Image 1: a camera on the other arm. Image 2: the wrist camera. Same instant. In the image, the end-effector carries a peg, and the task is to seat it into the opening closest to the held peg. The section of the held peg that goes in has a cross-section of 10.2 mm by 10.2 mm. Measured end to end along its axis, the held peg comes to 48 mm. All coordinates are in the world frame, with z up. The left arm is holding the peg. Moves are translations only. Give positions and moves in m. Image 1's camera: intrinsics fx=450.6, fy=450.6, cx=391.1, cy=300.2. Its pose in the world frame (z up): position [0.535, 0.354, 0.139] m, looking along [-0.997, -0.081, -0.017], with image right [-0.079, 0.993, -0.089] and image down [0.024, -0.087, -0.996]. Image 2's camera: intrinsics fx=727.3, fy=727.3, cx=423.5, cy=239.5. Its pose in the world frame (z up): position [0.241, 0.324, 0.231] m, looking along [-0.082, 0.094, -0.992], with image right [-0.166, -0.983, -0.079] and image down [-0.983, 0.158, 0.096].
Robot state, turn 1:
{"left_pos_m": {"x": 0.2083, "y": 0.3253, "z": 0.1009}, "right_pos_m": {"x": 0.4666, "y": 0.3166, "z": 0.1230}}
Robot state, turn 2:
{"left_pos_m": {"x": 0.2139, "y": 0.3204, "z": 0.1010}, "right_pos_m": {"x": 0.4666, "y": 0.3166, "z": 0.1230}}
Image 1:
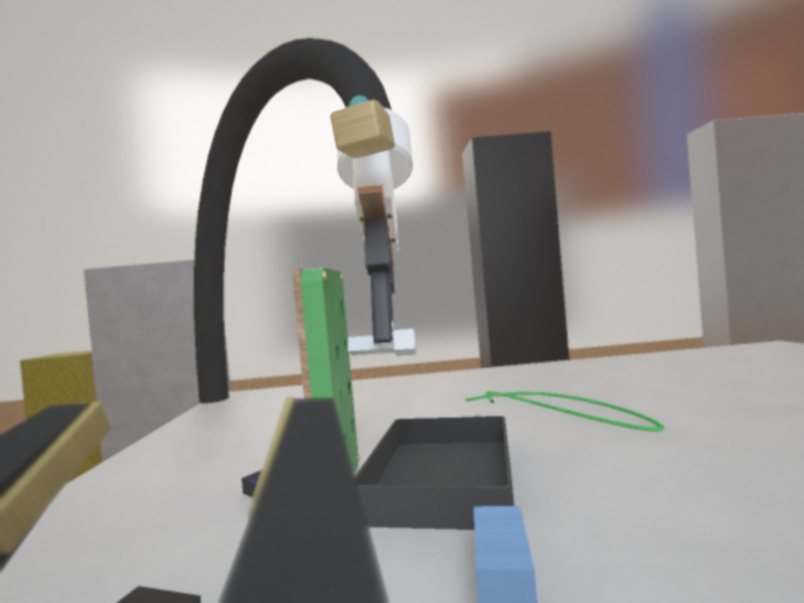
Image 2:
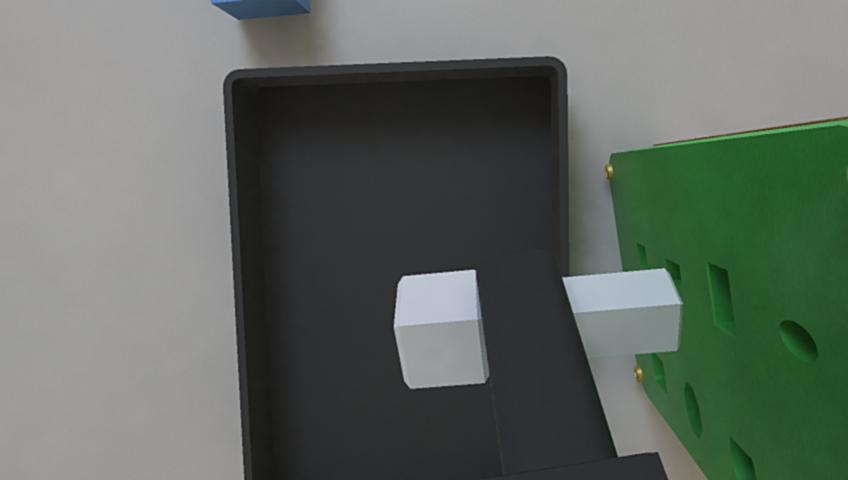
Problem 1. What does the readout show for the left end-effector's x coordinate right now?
0.2139 m
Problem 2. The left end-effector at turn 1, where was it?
{"x": 0.2083, "y": 0.3253, "z": 0.1009}
